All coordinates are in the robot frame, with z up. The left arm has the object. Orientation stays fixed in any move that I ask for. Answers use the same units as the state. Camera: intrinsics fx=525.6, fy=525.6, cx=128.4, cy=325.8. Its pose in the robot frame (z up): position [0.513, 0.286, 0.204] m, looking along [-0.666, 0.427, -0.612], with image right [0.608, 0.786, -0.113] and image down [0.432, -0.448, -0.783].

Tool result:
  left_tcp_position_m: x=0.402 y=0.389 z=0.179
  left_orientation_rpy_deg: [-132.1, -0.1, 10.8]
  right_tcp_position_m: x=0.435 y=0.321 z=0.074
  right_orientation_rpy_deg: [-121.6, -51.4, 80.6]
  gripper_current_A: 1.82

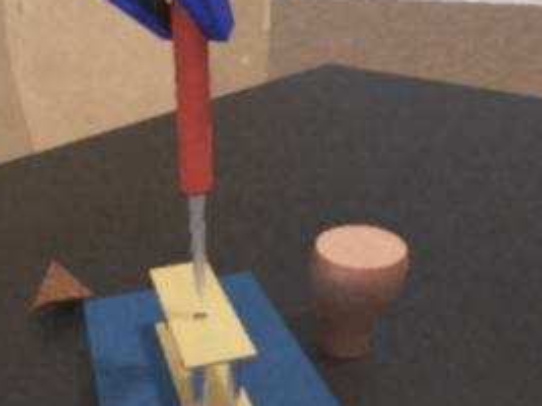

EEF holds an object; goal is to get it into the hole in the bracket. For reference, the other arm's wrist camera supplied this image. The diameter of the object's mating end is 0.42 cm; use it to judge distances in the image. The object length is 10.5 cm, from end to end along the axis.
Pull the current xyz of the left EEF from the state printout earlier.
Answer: x=0.402 y=0.389 z=0.179
